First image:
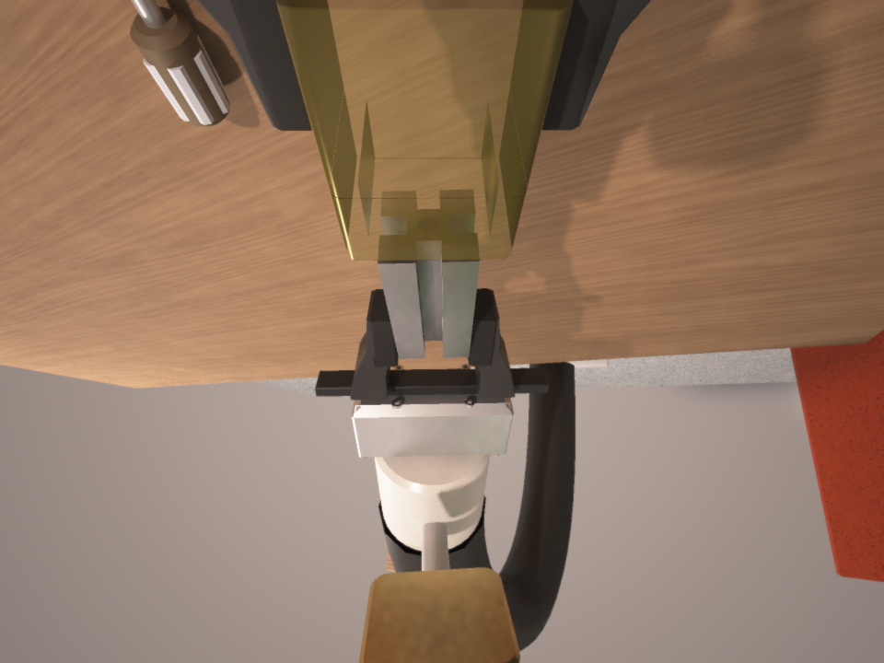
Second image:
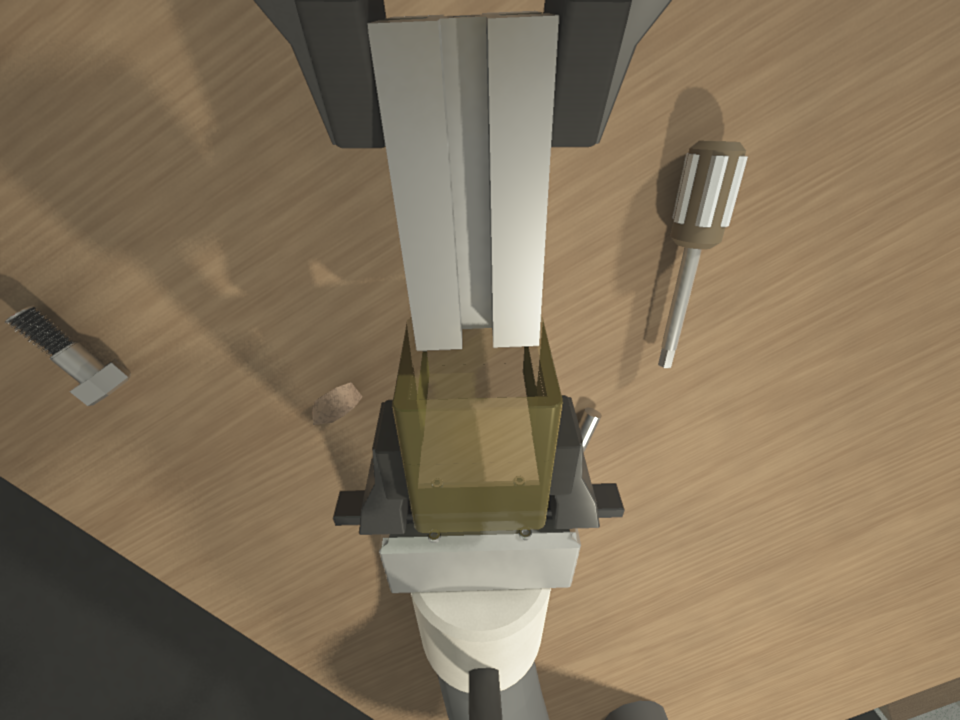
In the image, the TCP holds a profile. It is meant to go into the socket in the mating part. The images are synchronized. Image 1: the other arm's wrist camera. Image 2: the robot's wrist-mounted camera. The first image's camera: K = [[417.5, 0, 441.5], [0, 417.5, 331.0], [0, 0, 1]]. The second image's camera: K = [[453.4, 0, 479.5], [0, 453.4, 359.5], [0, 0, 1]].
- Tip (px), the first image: [428, 224]
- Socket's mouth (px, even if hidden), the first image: [429, 200]
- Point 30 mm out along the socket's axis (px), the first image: [430, 267]
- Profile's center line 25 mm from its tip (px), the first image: [430, 273]
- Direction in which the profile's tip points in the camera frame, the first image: [-0.01, -0.49, -0.87]
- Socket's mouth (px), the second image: [476, 354]
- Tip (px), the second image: [476, 314]
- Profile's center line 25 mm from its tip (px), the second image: [472, 225]
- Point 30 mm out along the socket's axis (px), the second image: [474, 257]
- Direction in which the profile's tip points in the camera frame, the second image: [0.03, 0.78, 0.63]
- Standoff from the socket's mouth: 12.0 mm
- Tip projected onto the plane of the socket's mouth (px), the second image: [477, 349]
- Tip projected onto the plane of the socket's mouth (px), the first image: [427, 194]
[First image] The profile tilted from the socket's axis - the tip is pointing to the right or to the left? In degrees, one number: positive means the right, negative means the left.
-1
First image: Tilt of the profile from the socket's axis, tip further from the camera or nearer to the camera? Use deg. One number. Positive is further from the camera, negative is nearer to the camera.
0
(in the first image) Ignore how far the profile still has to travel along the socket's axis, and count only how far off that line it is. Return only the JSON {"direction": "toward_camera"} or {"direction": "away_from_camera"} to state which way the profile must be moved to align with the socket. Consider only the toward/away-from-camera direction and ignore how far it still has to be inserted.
{"direction": "toward_camera"}
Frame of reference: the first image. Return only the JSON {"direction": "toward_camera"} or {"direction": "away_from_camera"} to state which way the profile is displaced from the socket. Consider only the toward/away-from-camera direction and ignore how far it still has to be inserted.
{"direction": "away_from_camera"}
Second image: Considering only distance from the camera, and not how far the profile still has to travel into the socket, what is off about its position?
It is too far from the camera
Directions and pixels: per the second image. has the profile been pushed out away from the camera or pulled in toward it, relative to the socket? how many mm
pushed out away from the camera, 2.5 mm
